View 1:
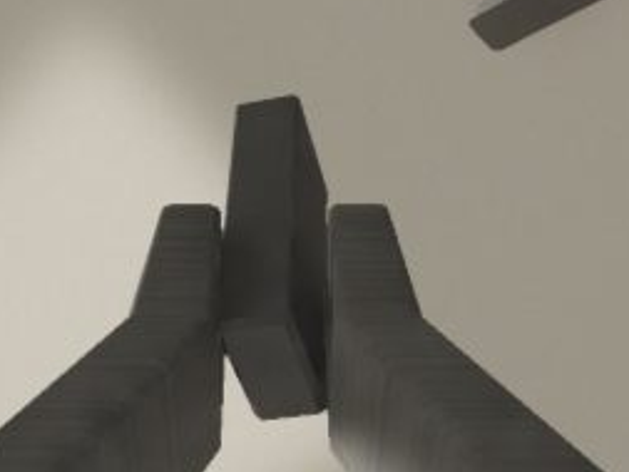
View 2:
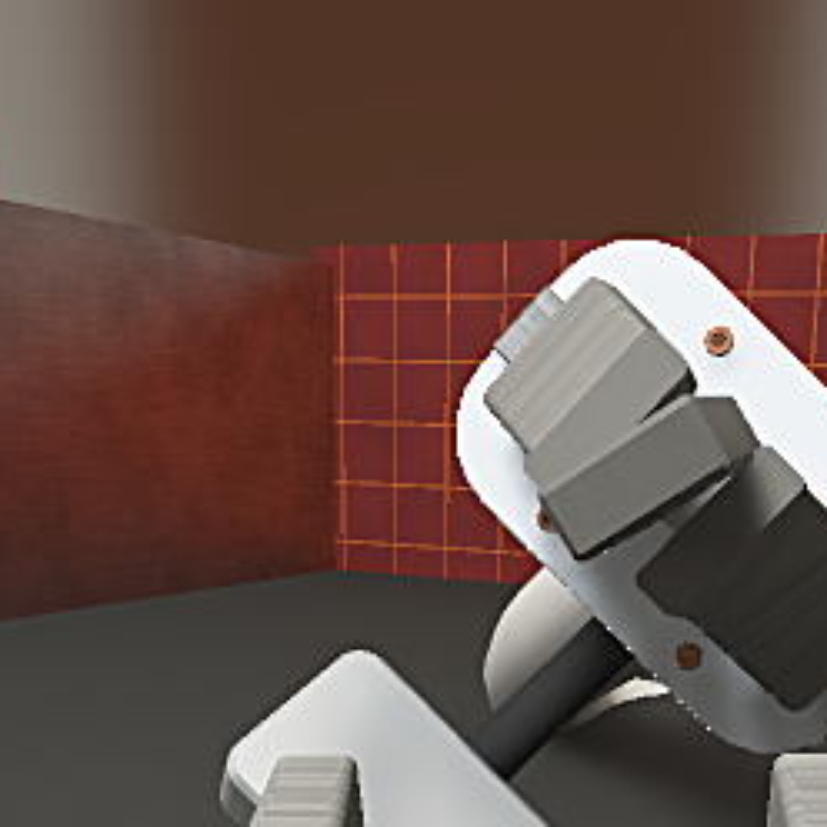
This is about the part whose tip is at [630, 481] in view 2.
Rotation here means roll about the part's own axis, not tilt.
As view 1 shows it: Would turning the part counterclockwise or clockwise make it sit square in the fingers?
Clockwise

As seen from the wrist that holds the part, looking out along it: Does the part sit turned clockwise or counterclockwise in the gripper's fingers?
Counterclockwise

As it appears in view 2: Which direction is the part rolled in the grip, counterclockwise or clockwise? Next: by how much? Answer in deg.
14° clockwise
